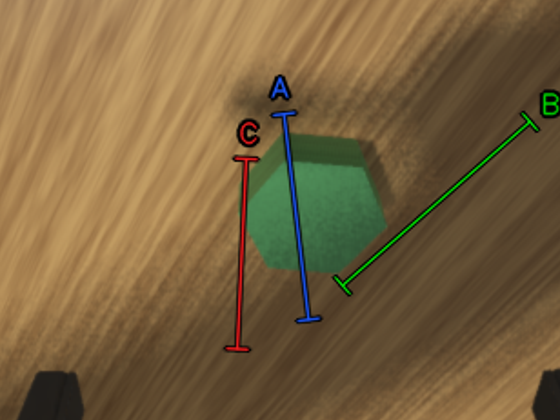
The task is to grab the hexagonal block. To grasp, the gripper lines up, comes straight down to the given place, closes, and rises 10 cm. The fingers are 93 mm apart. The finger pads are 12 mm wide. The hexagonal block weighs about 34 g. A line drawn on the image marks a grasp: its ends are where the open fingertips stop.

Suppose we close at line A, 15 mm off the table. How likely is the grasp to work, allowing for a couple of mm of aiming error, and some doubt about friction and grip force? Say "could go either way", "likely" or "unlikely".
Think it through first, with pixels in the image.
Open fingertips: [284, 114] and [308, 319]
Way in: clear.
The fingers overlap it by 5 mm from their tips.
Width at the pads: 48 mm
Once gripped, the pads press on it about 5° from head-on.
Weight: about 34 g
Center of mass: [311, 204], 6 mm horizontally from the middle of where it's gripped
The pads can hold that.
Answer: likely
